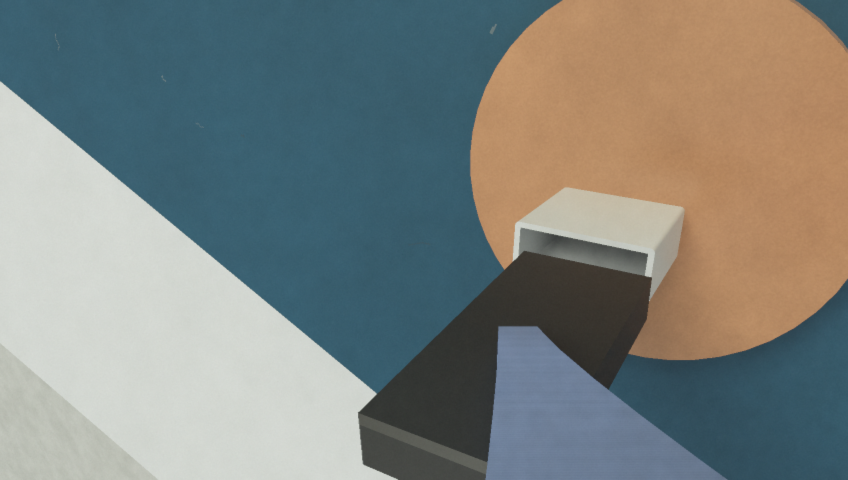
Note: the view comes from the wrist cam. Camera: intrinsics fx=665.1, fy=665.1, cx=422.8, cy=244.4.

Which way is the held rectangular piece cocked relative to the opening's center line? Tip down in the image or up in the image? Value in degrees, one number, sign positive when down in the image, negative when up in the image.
-4

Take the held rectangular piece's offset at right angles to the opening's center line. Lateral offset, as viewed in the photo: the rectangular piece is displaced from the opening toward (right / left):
Right

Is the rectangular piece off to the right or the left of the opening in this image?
The right

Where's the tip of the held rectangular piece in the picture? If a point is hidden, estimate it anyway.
(585, 281)

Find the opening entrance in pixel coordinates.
(578, 263)

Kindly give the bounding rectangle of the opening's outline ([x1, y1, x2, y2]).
[517, 227, 648, 302]

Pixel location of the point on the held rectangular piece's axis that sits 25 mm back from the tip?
(546, 331)

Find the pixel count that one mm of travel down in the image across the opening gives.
3.6

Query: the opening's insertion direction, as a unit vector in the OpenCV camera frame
[0.51, -0.32, 0.80]

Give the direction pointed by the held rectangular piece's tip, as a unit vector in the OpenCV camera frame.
[0.51, -0.38, 0.77]

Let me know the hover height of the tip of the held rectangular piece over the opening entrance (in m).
0.0082

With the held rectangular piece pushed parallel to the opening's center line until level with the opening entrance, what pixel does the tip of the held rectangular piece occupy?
(595, 270)

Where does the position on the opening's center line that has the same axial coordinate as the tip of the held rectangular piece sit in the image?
(567, 274)
